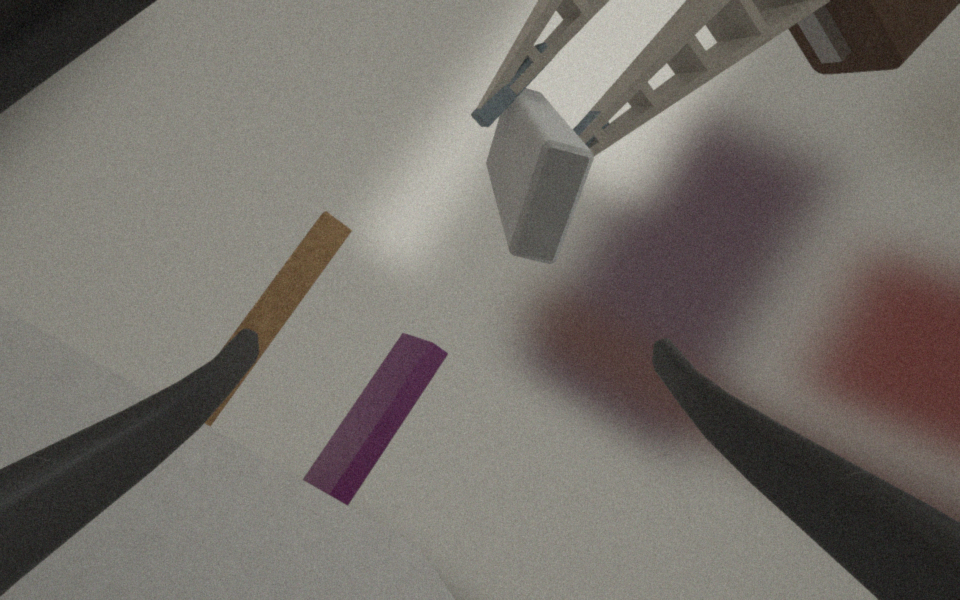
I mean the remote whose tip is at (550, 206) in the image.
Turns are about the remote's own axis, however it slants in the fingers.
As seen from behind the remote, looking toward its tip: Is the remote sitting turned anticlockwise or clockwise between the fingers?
clockwise
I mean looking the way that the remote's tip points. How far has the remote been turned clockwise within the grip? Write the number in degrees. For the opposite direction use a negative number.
32
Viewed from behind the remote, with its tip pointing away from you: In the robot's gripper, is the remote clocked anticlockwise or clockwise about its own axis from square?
clockwise
